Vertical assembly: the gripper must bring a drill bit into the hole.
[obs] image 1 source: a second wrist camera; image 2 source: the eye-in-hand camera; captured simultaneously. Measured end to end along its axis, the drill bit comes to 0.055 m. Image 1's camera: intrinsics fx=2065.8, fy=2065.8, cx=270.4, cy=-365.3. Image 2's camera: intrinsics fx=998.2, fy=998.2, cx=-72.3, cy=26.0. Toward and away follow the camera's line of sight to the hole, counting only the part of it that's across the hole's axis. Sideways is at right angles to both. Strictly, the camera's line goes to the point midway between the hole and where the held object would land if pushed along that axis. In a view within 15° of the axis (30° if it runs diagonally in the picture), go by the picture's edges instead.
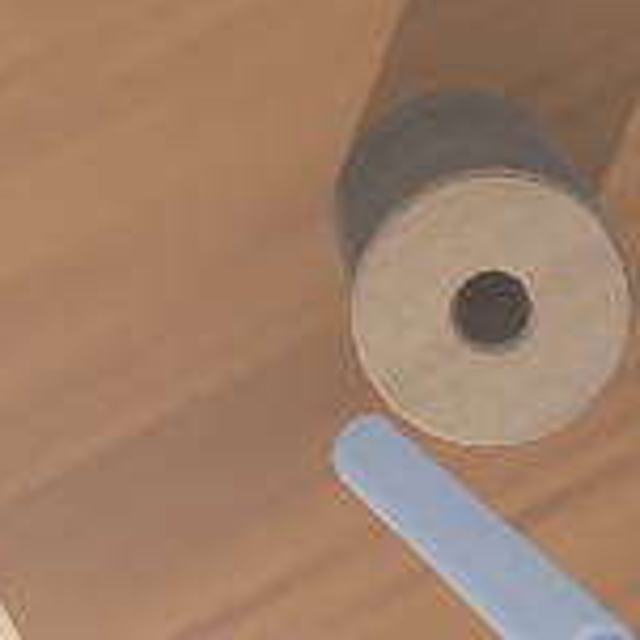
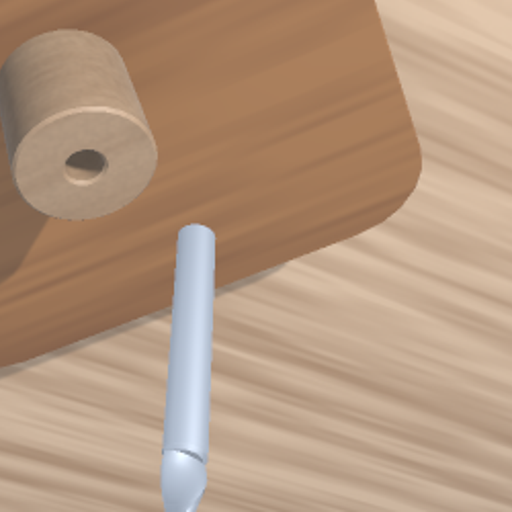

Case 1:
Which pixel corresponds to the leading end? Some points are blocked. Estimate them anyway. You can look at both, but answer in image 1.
(363, 448)
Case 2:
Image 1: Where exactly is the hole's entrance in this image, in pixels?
(494, 310)
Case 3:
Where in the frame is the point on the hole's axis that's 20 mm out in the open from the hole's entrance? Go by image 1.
(557, 473)
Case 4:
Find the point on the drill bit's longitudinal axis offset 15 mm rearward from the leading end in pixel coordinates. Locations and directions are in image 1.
(493, 568)
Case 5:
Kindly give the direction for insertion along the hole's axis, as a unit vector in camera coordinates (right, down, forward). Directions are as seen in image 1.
[-0.04, -0.07, 1.00]
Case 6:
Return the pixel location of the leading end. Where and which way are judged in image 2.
(196, 234)
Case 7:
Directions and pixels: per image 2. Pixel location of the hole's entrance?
(85, 167)
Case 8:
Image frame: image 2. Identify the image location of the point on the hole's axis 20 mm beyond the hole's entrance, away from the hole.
(124, 303)
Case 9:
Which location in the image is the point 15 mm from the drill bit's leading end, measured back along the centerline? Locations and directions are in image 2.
(190, 358)
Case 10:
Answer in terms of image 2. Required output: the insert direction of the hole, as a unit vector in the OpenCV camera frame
[-0.05, -0.53, 0.85]
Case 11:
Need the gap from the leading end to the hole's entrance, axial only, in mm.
12.9
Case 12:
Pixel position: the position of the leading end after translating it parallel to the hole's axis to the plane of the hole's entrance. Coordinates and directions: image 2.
(164, 153)
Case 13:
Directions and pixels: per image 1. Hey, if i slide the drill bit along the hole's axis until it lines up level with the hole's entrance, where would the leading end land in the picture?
(343, 345)
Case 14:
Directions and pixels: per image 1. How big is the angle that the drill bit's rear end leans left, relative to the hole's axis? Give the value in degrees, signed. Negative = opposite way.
-18
